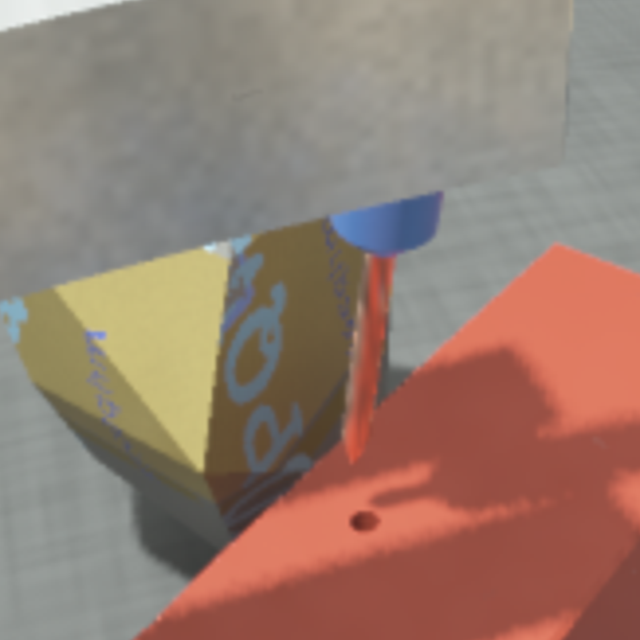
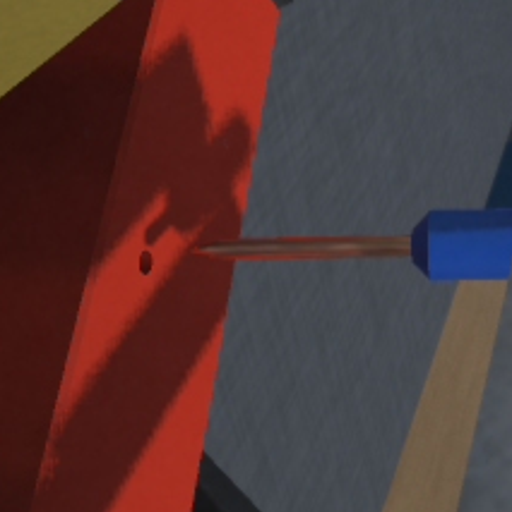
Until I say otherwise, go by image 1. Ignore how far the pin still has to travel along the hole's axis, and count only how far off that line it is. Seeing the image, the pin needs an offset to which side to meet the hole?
The right
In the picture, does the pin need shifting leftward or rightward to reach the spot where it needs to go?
It needs shifting rightward.
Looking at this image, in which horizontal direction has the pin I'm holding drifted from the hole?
To the left.
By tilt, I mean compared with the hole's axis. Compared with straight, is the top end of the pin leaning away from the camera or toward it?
Toward
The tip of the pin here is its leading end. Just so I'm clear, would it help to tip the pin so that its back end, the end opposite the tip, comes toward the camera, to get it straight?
No
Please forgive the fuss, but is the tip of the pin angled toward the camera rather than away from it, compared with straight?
No
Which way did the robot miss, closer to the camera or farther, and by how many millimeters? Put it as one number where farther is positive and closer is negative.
+1.5 mm
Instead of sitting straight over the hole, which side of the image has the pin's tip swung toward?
Left
